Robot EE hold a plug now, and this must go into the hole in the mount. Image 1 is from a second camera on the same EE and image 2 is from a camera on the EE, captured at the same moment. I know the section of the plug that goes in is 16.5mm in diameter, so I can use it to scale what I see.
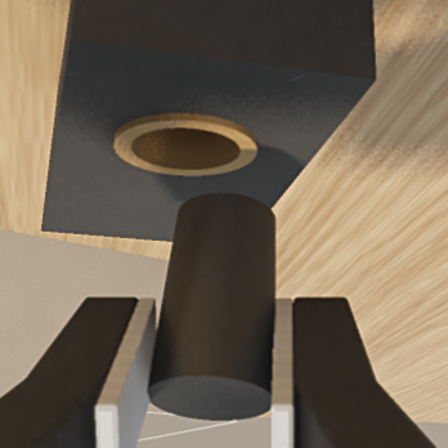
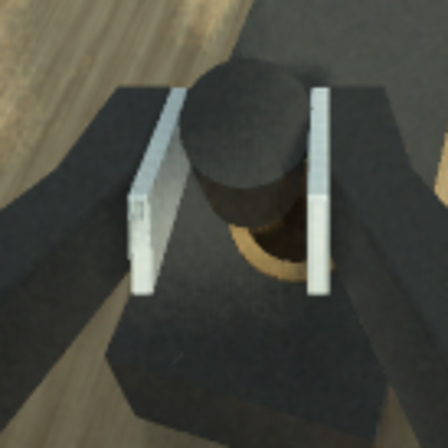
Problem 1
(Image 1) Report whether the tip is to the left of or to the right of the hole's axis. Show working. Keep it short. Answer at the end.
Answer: Tip at [226, 218], hole at [185, 149]
Gap along the axis ≈ 11.4 mm
Pushed straight in, it lands at [229, 149]
Its miss has a component of 43.0 px right
Scale that way ≈ 6.33 px/mm
Offset = 43.0 / 6.33 = 6.8 mm
Final answer: Right

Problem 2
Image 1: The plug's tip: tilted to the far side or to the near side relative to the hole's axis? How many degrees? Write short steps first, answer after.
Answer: If it were straight, the plug would be seen about 71° from end-on
It's seen about 60° from end-on
Its back end leans 71 - 60 = 11° to the near side, so its tip points to the far side
Final answer: Far side, 11 degrees

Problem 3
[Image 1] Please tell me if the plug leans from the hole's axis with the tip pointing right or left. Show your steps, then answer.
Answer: Tip at [226, 218]
20 mm back along its center line: [215, 343]
If it were straight, that would be at [222, 351]
The difference has a component of 7.8 px left
At about 7.04 px/mm, that's 7.8 / 7.04 = 1.1 mm
Its back end leans asin(1.1 / 20) = 3° that way, so its tip points right
Final answer: Right

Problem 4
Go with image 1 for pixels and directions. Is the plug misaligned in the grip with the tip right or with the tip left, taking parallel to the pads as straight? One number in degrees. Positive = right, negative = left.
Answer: 2
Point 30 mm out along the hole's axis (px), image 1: [175, 341]
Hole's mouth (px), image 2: [297, 210]
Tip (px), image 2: [252, 178]
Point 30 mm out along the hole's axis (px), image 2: [293, 117]
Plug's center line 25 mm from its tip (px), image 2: [246, 127]
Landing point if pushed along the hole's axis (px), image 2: [256, 210]

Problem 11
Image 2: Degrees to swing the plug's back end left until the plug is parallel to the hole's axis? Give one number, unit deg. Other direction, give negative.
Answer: 1

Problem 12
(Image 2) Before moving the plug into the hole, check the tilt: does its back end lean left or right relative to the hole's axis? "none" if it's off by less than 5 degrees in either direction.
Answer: none
